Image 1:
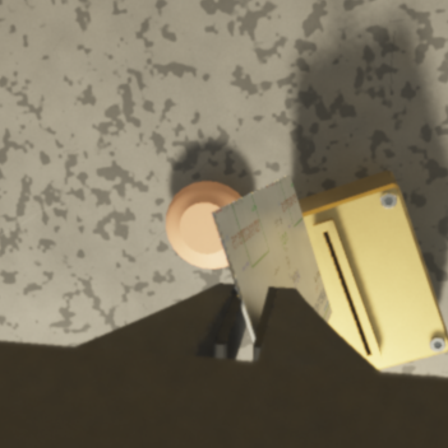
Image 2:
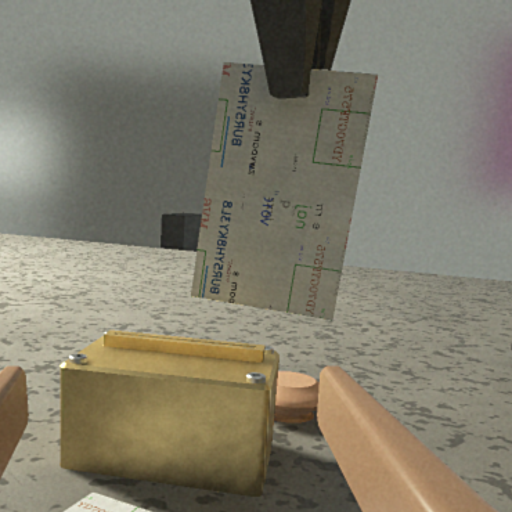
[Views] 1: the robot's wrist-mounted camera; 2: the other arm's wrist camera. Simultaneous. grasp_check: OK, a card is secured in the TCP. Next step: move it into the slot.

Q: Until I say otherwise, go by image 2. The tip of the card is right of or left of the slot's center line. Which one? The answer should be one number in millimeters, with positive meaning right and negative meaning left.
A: 28.1

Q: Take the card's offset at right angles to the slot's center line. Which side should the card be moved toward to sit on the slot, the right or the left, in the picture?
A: left

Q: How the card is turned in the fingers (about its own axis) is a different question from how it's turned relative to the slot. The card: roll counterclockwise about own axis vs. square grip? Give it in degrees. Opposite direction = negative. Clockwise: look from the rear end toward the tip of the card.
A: 21

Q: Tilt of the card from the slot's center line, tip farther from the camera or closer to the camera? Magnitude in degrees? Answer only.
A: closer, 3°

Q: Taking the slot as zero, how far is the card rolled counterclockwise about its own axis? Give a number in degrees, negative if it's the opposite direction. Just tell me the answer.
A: -2

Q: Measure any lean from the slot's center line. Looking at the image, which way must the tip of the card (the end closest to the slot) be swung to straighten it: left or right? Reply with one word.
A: right

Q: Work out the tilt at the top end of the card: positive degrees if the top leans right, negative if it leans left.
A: +5°
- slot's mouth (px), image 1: (347,294)
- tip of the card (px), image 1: (310,244)
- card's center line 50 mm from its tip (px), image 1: (282,281)
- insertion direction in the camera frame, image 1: [0.14, -0.20, 0.97]
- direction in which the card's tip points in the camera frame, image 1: [0.22, -0.15, 0.96]
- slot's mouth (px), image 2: (183,339)
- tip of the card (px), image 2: (260,307)
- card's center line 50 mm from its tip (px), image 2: (282,172)
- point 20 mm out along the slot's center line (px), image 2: (186,288)
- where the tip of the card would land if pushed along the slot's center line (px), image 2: (257,344)
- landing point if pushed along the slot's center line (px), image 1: (313,234)
